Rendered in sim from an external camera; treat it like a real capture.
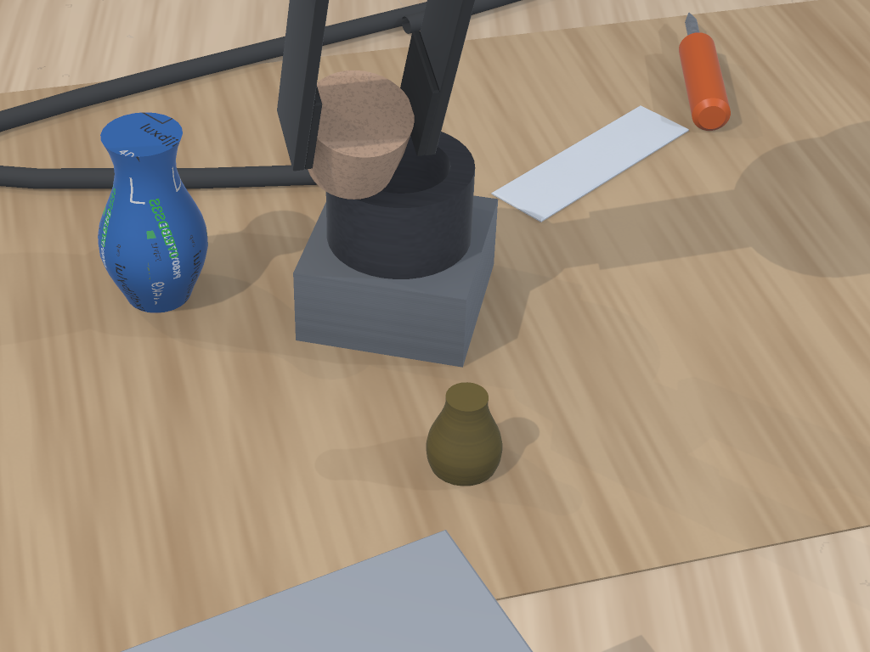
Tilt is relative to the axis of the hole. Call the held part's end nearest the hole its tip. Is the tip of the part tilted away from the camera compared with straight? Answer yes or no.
yes
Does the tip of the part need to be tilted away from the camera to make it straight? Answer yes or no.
no
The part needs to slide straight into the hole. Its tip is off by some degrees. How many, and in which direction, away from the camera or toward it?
19 degrees, away from the camera.
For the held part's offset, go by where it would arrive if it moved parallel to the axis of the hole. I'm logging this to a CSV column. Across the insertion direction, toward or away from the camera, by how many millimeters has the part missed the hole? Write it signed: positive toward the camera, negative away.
9
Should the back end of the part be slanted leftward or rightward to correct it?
It should be slanted leftward.
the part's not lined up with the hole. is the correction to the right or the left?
to the right
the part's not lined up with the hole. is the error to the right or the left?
to the left
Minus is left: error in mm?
-14 mm
